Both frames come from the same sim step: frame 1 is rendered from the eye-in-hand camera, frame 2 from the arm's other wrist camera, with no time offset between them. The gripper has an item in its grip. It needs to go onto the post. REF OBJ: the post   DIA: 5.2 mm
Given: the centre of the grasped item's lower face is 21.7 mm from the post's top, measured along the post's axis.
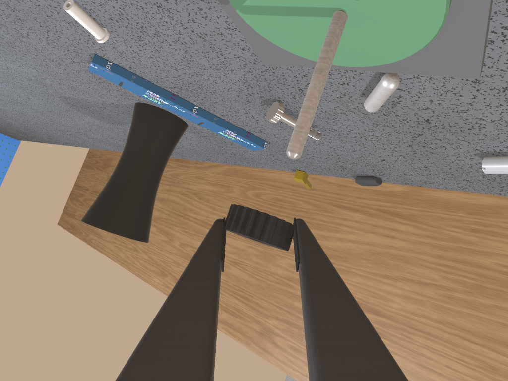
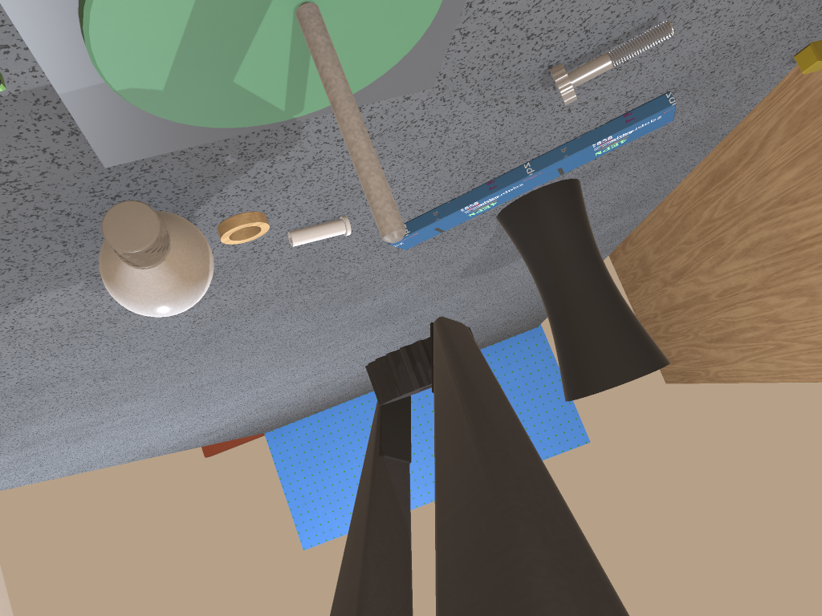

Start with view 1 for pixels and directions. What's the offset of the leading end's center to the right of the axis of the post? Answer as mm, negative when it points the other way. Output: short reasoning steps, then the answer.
Leading end at [263, 215], post at [292, 157]
Gap along the axis ≈ 21.7 mm
Pushed straight on, it lands at [285, 153]
Its miss has a component of 8.2 px to the left
Scale that way ≈ 3.03 px/mm
Offset = 8.2 / 3.03 = 2.7 mm
Final answer: -2.7
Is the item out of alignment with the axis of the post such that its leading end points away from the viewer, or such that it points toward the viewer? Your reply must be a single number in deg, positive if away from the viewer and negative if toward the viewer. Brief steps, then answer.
If it were straight, the item would be seen about 85° from end-on
It's seen about 84° from end-on
Its rear end leans 85 - 84 = 1° toward the viewer, so its leading end points away from the viewer
Final answer: 1
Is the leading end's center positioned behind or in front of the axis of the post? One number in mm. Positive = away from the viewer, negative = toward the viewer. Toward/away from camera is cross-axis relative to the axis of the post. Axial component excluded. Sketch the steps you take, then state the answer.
View 1: leading end at [263, 215], post at [292, 157]
View 2: leading end at [417, 347], post at [396, 240]
Let g be the gap along the axis, d the offset away from view 1's camera, and s the offset to the right in view 1
s ≈ -2.7 mm
In view 1 it looks 20.3 mm out along the axis: 0.97 g + 0.25 d = 20.3
In view 2 it looks -3.8 mm across the axis (right is positive): 0.73 d + 0.68 s = -3.8
Solving: g = 21.6 mm, d = -2.7 mm
Final answer: -2.7
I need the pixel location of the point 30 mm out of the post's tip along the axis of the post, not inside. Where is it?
[262, 243]
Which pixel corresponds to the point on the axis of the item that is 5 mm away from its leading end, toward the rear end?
[258, 230]
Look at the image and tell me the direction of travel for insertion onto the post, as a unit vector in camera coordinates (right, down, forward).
[0.33, -0.93, 0.14]
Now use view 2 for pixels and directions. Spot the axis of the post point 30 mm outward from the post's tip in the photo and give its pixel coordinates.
[451, 380]
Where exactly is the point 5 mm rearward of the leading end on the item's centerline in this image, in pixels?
[426, 371]
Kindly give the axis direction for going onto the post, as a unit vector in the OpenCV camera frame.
[-0.36, -0.92, 0.16]
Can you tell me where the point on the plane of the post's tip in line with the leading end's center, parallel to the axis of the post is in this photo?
[379, 247]
